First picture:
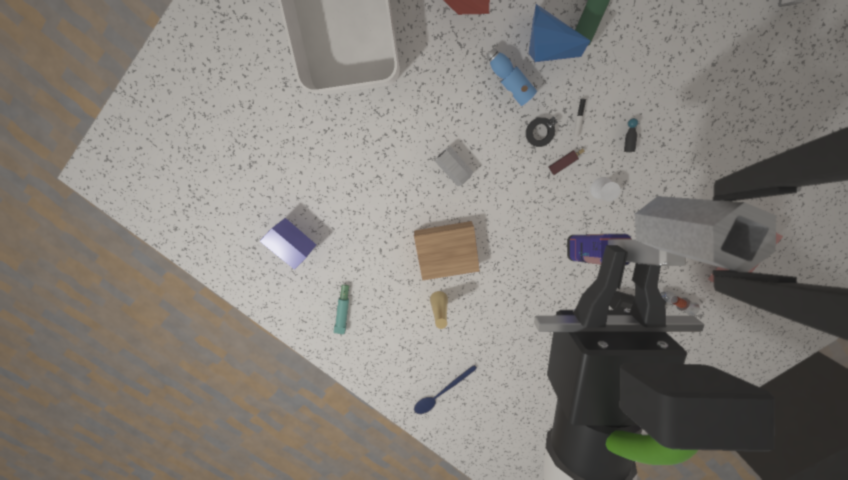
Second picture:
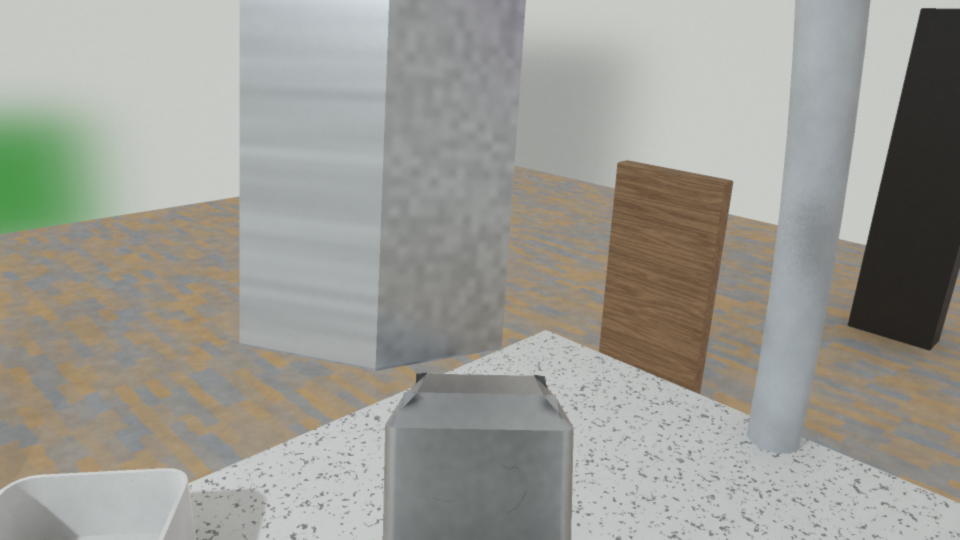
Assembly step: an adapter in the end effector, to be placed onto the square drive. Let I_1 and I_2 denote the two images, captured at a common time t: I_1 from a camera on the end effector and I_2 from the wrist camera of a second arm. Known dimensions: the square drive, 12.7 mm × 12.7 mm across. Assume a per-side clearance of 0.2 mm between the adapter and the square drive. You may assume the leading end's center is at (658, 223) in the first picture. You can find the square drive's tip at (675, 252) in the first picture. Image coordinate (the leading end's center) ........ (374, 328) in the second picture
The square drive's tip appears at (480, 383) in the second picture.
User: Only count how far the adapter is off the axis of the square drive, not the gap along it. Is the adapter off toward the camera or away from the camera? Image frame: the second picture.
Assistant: away from the camera
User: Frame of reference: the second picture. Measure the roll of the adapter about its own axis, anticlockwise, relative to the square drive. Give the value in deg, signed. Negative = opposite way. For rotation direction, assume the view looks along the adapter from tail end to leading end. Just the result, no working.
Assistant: -21
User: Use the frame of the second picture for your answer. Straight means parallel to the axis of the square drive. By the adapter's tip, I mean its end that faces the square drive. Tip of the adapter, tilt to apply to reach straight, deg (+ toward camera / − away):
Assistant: 10°
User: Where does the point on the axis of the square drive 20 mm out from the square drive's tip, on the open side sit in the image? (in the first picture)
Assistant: (710, 254)
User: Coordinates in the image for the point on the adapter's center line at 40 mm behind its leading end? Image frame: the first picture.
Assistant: (737, 237)
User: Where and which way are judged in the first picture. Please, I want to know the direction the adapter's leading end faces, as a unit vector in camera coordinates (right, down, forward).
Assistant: [-0.04, -0.17, 0.98]
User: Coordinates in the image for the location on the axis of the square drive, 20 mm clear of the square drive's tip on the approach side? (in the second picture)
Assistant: (486, 116)
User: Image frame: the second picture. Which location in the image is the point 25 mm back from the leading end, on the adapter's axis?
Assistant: (384, 54)
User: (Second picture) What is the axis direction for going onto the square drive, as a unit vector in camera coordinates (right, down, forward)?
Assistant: [-0.02, 1.00, 0.00]
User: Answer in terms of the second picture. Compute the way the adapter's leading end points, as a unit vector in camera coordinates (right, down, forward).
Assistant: [-0.06, 0.98, 0.18]
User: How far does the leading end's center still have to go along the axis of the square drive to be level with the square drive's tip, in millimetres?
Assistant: 2.7 mm
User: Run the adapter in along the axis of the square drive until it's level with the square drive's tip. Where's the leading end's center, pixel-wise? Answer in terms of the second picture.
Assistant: (373, 357)
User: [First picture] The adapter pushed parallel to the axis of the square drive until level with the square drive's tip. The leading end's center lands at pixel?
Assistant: (654, 223)
